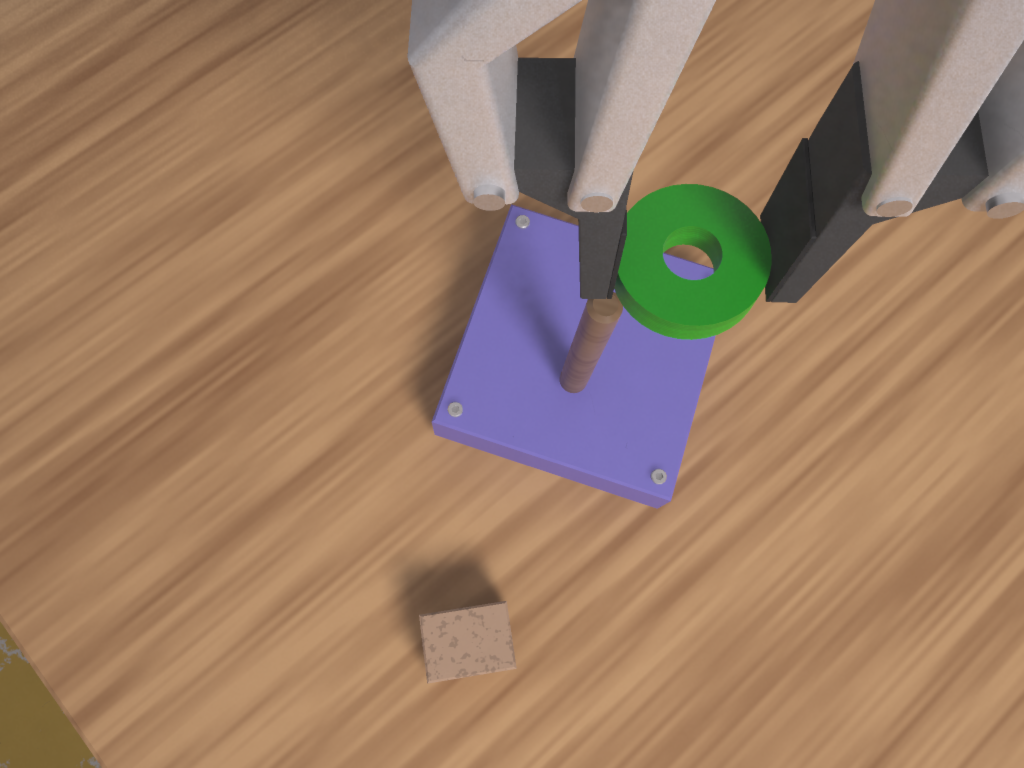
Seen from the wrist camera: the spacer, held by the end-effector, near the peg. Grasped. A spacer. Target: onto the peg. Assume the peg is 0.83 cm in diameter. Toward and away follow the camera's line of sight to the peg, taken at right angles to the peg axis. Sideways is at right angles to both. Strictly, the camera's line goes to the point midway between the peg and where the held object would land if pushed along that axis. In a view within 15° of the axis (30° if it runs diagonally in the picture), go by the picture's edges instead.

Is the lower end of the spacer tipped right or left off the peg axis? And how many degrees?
right, 4.2 deg
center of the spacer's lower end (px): (685, 270)
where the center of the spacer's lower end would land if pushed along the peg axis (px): (657, 315)
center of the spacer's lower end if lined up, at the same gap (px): (625, 257)
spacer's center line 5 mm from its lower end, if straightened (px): (691, 259)
